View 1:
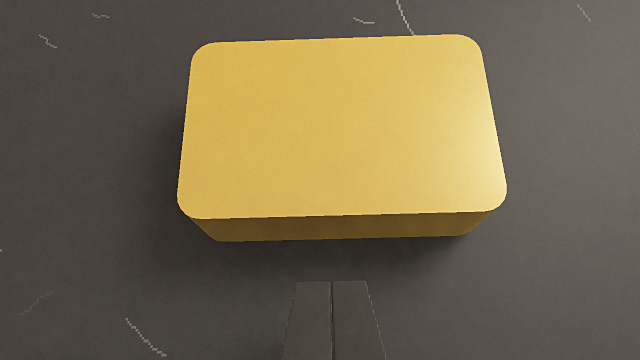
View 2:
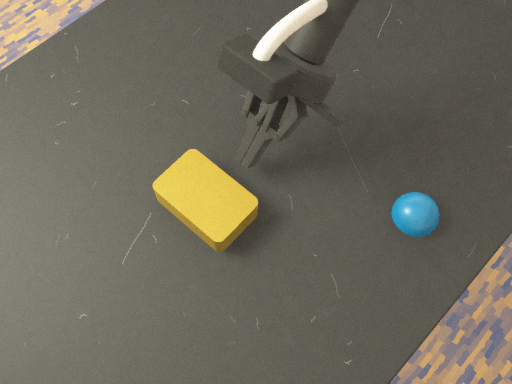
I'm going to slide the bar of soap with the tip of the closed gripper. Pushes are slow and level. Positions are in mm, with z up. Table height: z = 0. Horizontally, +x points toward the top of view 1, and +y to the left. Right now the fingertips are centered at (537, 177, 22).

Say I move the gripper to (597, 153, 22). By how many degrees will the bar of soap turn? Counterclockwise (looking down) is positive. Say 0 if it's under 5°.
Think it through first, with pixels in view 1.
The push goes from (331, 309) to (405, 109).
In view 1, it goes mostly up.
The center of mass is at (337, 139). Projected to the push's height, it's at (337, 127).
The push's line passes right of the center of mass.
Pushing up, right of the center of mass, turns it counterclockwise.
Answer: 25
